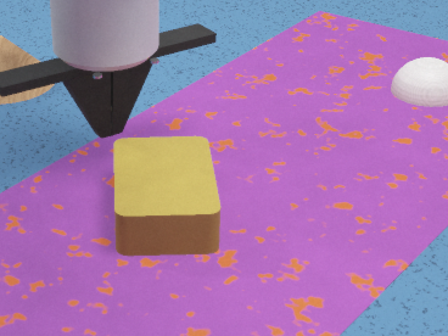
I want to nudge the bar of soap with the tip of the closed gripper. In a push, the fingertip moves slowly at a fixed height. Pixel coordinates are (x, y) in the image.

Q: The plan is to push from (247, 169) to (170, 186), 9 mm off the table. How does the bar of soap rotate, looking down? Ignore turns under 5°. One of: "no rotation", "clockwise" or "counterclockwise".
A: counterclockwise
